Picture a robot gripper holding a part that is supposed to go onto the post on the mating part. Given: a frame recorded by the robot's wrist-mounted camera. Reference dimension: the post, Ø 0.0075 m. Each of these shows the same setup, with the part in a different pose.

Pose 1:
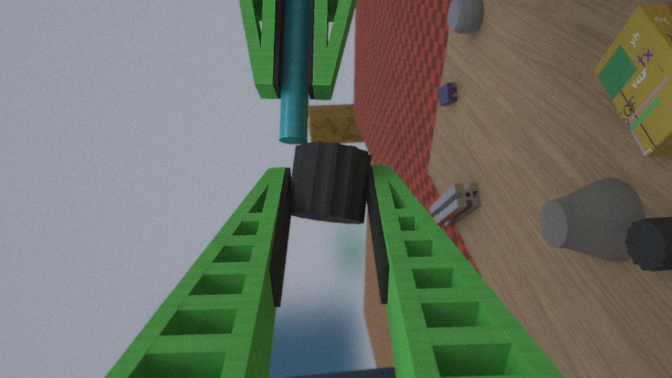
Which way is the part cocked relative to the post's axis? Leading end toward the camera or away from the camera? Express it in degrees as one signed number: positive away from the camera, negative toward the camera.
-1
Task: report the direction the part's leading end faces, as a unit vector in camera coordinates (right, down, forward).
[0.12, -0.98, 0.15]

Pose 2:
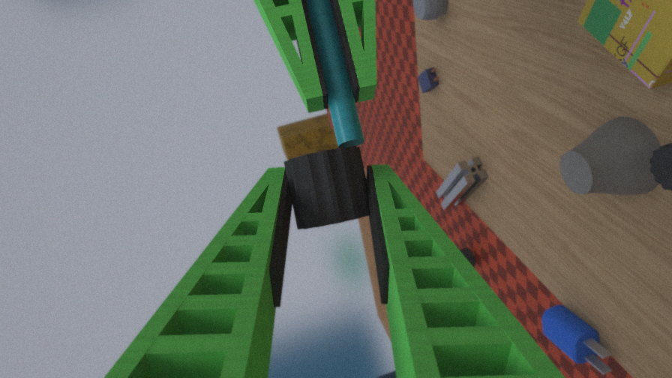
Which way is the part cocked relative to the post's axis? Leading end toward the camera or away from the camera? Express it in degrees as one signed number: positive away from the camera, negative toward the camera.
-10
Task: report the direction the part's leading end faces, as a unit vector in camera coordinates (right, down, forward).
[-0.20, -0.98, 0.01]

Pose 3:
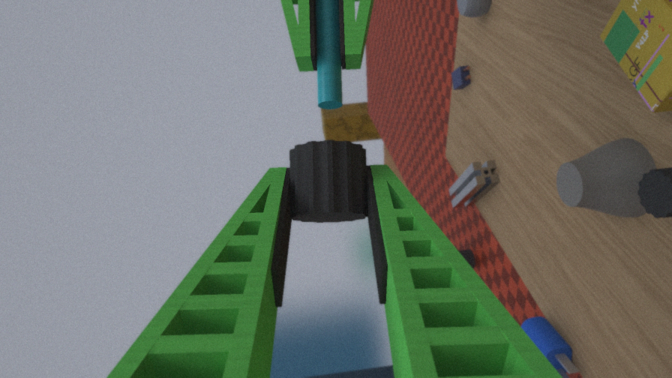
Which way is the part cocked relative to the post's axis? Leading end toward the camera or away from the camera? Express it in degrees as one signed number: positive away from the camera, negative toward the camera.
2
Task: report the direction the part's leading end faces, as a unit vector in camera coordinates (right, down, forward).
[-0.03, -0.98, 0.20]
